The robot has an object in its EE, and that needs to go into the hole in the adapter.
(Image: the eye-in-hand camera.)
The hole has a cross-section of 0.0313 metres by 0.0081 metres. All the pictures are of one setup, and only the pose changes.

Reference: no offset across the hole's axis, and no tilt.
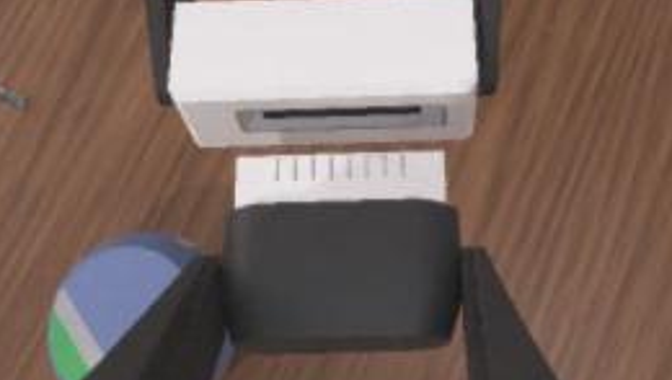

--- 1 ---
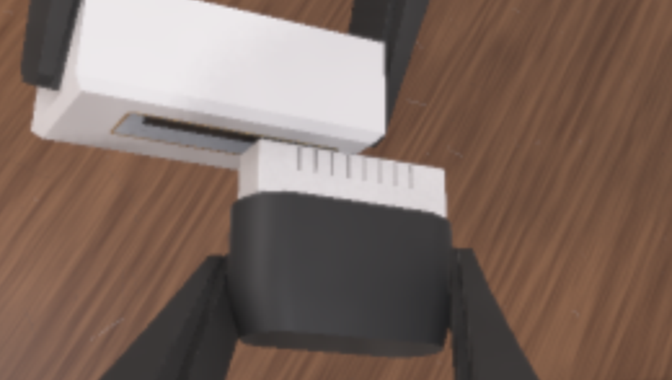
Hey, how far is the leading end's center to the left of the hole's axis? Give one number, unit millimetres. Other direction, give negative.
-17.4
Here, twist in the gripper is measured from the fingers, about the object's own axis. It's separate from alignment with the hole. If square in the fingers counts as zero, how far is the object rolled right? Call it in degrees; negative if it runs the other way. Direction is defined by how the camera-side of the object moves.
31
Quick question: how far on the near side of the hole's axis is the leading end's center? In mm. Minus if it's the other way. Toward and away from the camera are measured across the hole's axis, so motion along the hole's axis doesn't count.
-7.7
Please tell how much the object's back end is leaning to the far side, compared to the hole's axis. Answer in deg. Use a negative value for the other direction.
0
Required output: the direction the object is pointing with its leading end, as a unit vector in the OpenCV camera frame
[-0.02, -0.87, 0.50]

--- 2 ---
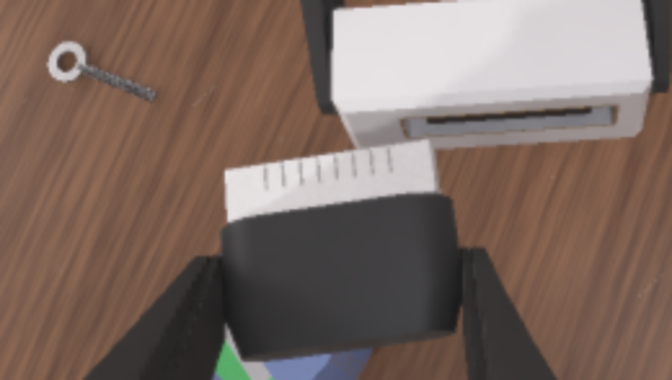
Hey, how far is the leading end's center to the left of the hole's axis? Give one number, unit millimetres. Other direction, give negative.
26.9
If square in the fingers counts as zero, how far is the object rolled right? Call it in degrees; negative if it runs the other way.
-7
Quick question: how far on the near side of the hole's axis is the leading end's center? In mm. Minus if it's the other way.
-2.0
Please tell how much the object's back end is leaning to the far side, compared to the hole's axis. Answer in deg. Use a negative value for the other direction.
3
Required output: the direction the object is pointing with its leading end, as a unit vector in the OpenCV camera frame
[-0.11, -0.90, 0.42]

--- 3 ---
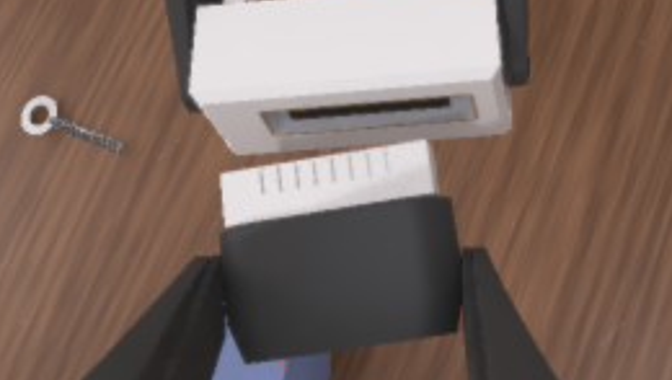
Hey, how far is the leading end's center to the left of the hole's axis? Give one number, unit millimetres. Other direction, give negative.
6.2
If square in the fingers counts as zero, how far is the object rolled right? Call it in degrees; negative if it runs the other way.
-7
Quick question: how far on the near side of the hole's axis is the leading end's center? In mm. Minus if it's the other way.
-1.4
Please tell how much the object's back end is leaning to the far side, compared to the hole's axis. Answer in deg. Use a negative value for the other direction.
15
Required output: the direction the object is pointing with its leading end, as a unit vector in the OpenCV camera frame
[-0.14, -0.94, 0.30]

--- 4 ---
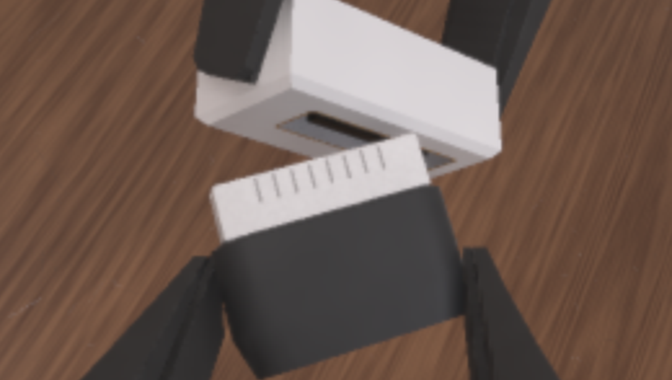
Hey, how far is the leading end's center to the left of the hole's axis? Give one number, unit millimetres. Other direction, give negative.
8.7
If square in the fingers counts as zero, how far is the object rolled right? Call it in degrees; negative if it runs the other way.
14
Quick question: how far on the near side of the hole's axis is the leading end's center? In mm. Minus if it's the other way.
9.1
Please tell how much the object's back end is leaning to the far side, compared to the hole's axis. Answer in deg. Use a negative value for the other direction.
12
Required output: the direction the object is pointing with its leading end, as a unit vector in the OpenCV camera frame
[-0.29, -0.92, 0.28]

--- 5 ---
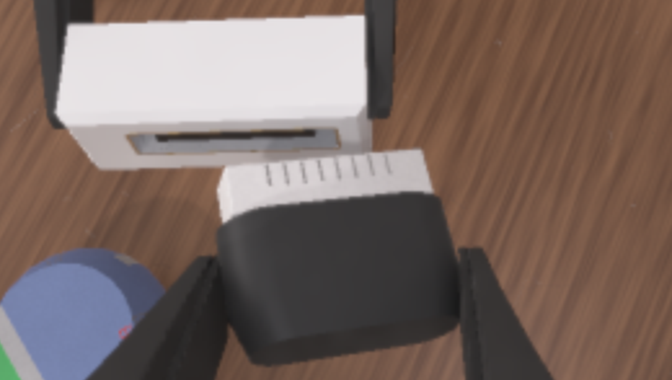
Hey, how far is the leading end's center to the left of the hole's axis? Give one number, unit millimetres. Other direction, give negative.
-13.2
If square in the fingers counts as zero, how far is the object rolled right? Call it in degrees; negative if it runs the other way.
18
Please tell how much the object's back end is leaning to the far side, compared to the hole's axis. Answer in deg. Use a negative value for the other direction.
-6
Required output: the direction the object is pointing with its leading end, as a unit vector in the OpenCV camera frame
[-0.23, -0.80, 0.56]

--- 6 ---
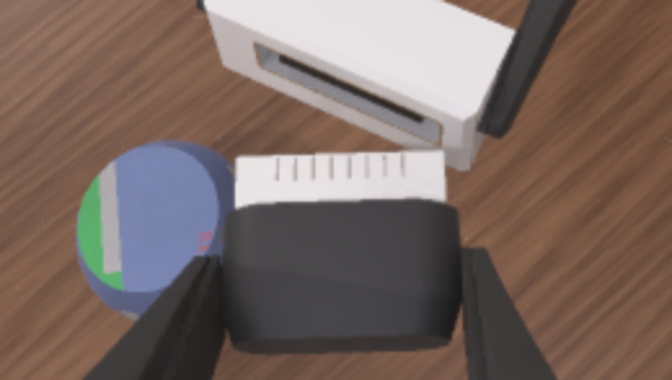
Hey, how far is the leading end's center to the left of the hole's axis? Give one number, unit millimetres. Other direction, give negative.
-4.3
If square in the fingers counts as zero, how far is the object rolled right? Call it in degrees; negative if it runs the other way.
0
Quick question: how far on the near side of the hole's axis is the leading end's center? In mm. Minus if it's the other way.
-1.9
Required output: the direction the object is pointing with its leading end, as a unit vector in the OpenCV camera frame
[-0.02, -0.87, 0.50]

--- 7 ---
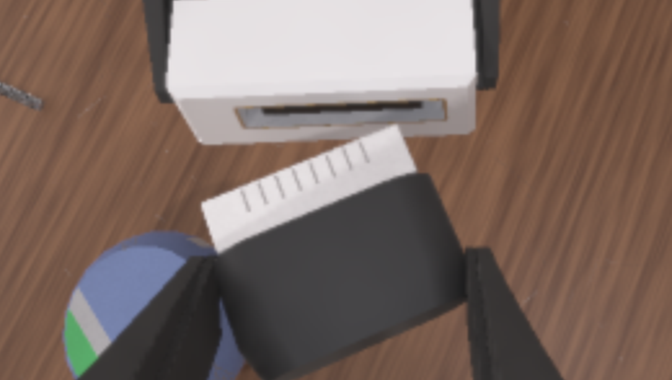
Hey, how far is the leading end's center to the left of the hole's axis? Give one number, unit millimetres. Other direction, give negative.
5.9
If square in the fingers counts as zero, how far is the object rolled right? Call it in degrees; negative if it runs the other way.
1
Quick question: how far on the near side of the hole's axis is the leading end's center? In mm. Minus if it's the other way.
-0.5
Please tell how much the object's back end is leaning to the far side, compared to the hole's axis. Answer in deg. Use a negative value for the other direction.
2
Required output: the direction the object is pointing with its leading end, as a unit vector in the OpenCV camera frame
[-0.38, -0.83, 0.40]
